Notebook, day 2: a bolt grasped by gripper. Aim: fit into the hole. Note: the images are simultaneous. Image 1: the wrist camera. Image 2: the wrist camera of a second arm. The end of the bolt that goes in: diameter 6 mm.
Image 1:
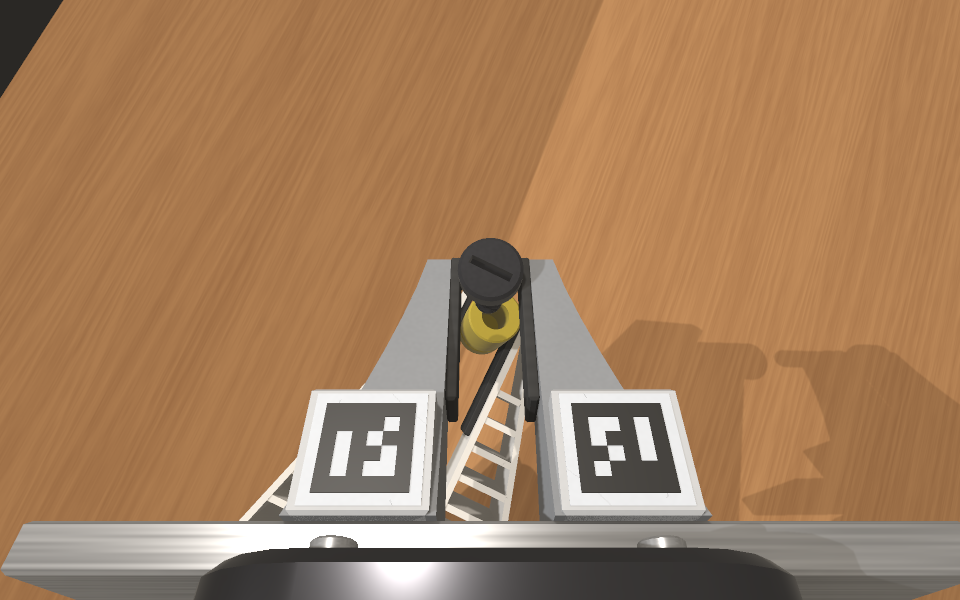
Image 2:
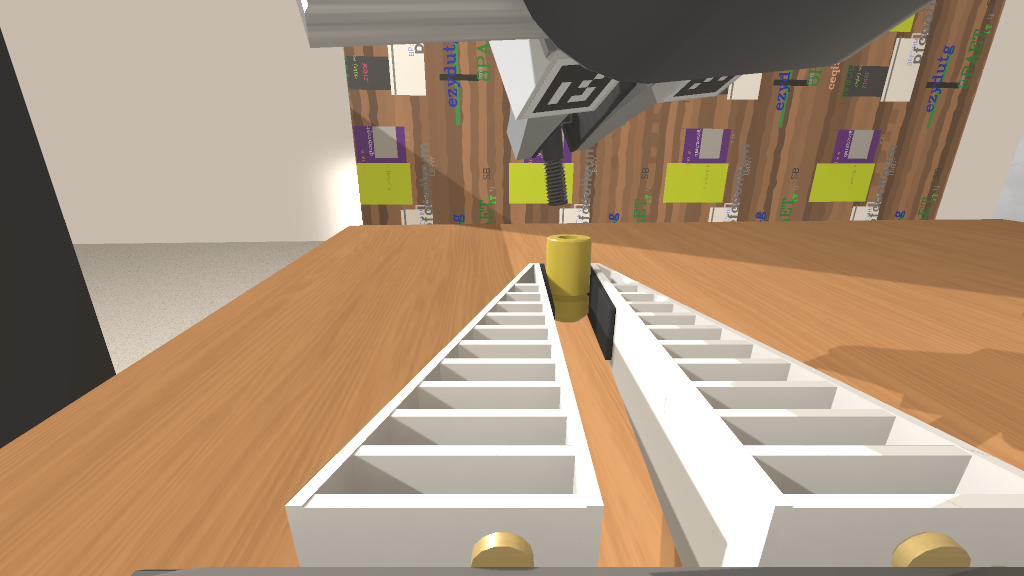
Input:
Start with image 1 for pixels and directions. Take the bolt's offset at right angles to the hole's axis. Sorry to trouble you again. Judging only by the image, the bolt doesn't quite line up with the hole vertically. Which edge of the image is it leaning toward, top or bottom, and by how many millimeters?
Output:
Top, 1.4 mm
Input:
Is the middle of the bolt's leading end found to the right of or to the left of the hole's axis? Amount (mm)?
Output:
3.2 mm left
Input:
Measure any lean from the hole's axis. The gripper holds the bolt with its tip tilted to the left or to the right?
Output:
The tip is tilted to the right.
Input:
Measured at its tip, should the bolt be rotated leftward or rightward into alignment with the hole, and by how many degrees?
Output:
Leftward, 8°
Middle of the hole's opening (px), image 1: (495, 315)
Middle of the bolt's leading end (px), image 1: (488, 300)
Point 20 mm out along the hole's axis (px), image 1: (513, 296)
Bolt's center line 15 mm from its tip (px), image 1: (489, 283)
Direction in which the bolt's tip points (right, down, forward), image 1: [0.00, 0.22, 0.97]
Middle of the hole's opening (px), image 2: (569, 237)
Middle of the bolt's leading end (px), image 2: (557, 204)
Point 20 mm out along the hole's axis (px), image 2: (571, 163)
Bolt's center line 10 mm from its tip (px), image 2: (554, 167)
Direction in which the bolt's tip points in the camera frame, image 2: [0.13, 0.94, 0.32]
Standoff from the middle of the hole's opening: 9.2 mm
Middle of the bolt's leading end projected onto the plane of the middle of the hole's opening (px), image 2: (556, 237)
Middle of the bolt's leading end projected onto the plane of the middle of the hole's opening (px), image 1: (482, 309)
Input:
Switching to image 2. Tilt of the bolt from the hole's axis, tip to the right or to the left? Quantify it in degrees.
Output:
7° right
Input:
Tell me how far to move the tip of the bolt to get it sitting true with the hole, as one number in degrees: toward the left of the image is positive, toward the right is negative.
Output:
7°
